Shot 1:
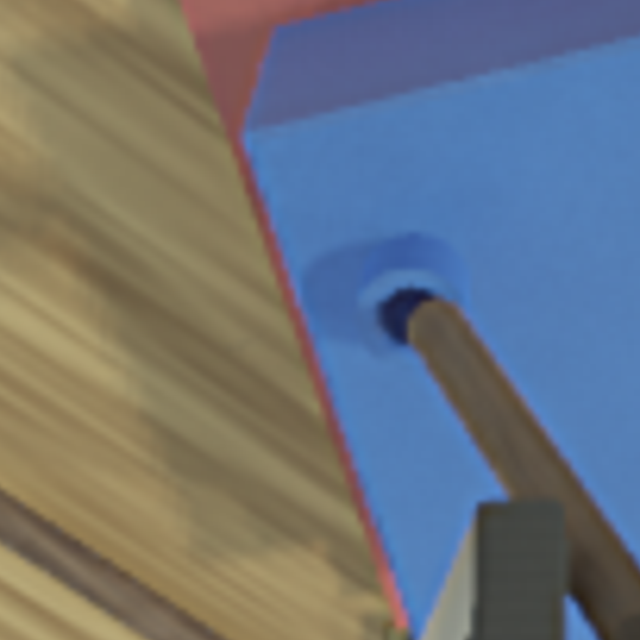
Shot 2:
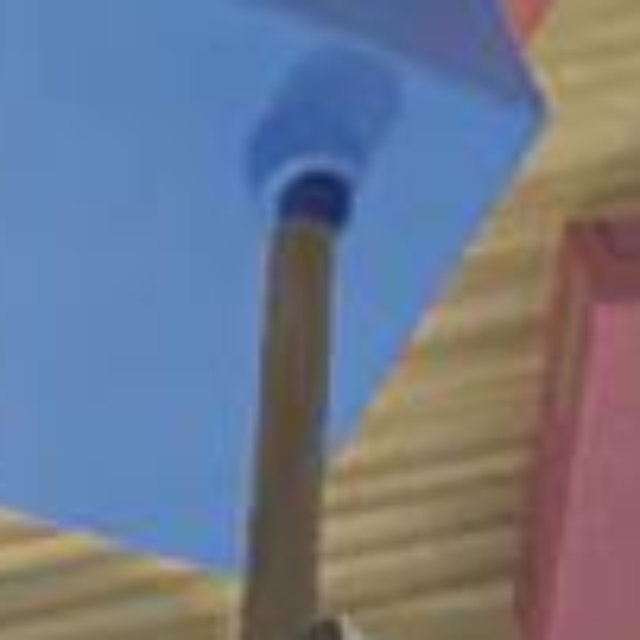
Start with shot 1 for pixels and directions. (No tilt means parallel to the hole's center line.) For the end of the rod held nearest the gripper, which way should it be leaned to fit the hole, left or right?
left

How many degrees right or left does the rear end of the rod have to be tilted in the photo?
17° left.

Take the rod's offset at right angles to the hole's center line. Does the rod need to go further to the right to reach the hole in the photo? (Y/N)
N

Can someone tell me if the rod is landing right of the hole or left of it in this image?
It's landing right of it.

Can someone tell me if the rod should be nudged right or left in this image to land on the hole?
It should be nudged left.

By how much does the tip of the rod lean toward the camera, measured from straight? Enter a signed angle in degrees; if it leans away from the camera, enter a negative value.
-4°
